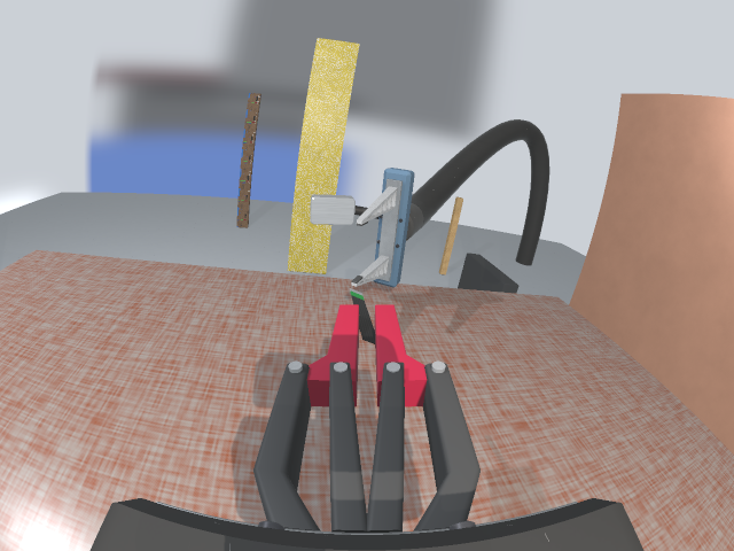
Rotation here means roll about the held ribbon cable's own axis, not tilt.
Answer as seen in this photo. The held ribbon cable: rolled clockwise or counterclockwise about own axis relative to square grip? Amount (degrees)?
Clockwise, 27°
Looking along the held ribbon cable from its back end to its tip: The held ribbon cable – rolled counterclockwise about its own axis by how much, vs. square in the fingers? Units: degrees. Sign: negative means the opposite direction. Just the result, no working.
-27
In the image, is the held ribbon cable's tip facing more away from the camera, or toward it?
Away
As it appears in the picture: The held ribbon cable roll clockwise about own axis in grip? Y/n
Yes
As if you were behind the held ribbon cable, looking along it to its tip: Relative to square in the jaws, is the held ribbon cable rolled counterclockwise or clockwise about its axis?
Clockwise
